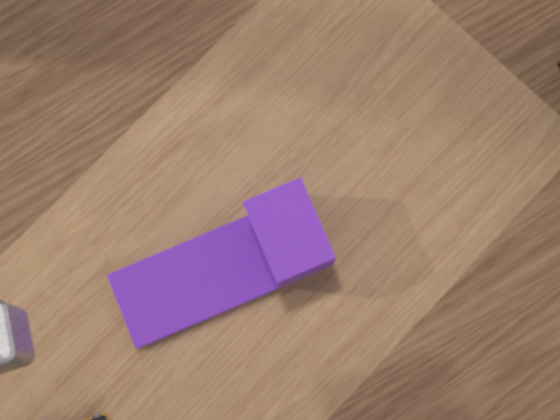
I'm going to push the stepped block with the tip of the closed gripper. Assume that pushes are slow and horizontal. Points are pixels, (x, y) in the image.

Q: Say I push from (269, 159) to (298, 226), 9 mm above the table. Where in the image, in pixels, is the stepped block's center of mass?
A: (259, 250)

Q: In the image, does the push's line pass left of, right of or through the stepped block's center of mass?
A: Right of it

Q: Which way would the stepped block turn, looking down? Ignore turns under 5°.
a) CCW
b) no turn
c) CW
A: c
